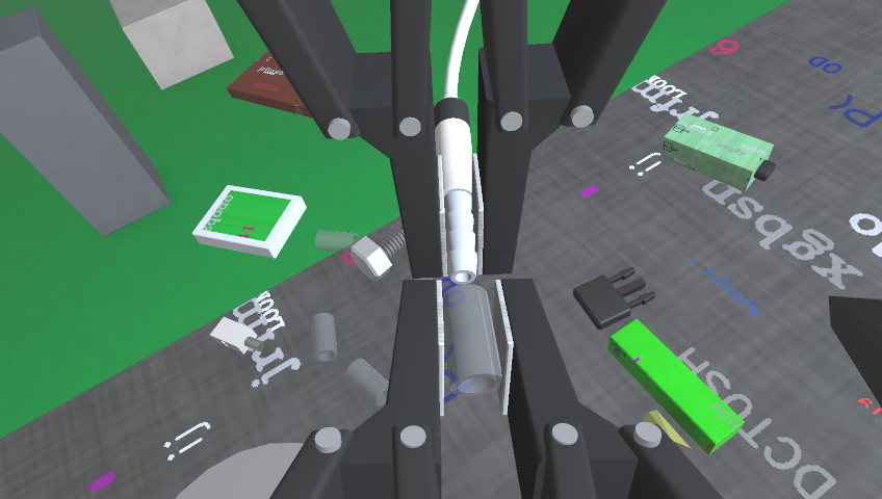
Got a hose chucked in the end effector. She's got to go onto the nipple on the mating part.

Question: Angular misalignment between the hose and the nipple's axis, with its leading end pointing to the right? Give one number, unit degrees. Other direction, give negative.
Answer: -4

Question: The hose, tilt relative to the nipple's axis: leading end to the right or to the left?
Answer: Left

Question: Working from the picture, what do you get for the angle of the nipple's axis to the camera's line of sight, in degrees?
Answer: 56°

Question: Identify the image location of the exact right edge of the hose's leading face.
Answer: (487, 293)

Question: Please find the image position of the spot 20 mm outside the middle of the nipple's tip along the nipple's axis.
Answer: (468, 343)

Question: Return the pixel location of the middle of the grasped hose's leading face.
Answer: (463, 297)

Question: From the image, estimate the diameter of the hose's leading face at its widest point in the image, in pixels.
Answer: 49 px

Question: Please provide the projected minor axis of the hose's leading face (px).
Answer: 25 px

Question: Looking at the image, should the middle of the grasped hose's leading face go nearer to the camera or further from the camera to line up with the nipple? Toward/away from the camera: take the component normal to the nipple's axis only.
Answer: Nearer

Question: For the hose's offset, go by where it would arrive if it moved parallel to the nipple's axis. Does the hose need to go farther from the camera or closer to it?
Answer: Closer to the camera, by 2.7 mm.

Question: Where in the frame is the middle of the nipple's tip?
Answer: (463, 277)

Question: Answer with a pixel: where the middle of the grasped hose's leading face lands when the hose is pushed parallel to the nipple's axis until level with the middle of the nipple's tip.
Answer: (462, 282)

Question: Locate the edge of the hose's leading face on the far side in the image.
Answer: (464, 309)

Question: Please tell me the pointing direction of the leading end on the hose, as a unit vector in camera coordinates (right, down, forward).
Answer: [-0.11, -0.79, 0.60]

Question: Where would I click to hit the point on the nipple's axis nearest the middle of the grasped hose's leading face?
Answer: (464, 291)

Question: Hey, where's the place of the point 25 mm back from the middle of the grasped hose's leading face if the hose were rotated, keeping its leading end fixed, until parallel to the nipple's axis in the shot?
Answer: (469, 383)
